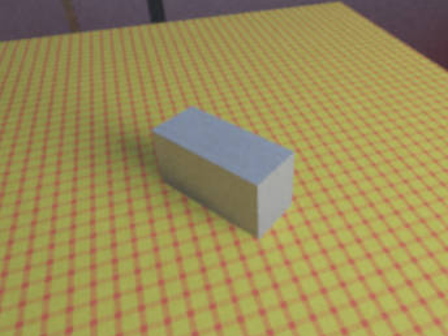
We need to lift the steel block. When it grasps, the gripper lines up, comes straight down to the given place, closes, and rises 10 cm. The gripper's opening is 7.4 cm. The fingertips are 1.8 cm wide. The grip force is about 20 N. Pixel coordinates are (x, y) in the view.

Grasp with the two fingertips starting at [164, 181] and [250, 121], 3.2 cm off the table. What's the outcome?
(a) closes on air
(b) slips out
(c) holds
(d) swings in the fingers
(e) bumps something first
c
